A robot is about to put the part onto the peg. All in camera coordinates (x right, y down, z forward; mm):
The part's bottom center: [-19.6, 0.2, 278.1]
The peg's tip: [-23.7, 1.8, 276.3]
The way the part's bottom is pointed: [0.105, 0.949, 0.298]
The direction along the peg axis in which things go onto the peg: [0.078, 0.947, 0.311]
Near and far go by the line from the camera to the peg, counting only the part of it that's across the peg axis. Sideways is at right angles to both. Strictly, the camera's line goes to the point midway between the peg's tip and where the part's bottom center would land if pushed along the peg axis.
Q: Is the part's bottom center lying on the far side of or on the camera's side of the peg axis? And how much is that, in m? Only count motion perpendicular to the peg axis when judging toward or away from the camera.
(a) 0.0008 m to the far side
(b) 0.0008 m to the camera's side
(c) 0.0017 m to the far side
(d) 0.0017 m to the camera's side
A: c
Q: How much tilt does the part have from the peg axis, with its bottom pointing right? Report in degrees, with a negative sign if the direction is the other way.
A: 1
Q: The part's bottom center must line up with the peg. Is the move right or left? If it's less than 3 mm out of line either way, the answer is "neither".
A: left
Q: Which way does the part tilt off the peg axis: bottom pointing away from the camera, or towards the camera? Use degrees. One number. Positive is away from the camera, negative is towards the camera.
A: -1
